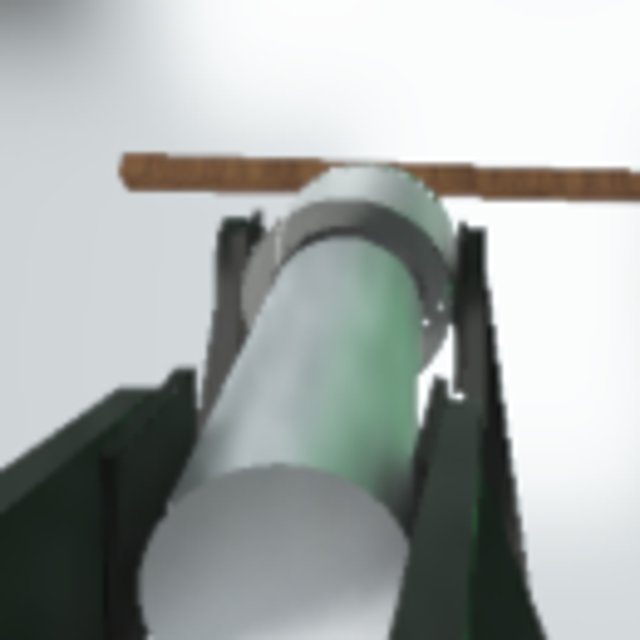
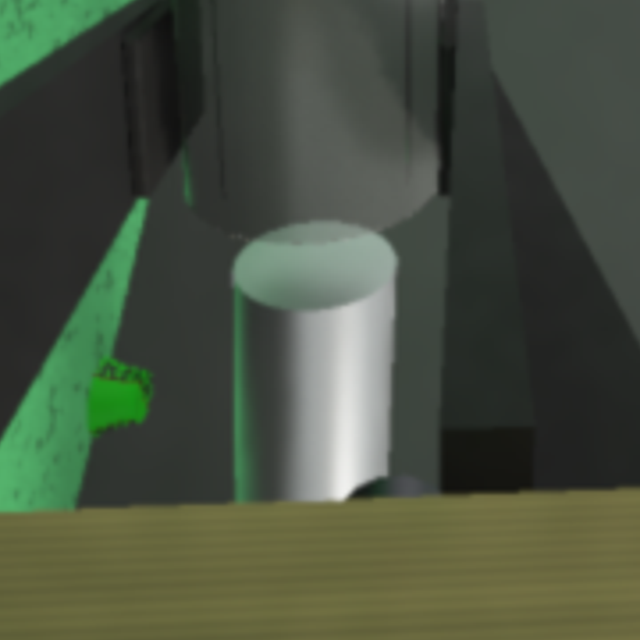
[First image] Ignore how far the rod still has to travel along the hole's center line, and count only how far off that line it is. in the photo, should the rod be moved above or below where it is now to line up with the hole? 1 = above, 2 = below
2
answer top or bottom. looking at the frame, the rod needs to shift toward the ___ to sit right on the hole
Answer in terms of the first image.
bottom
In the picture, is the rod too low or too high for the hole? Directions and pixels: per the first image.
It's too high in the picture.
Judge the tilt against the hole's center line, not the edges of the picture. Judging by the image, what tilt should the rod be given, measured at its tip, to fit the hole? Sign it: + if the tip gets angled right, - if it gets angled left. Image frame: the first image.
2.1°
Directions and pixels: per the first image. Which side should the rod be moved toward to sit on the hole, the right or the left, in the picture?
left
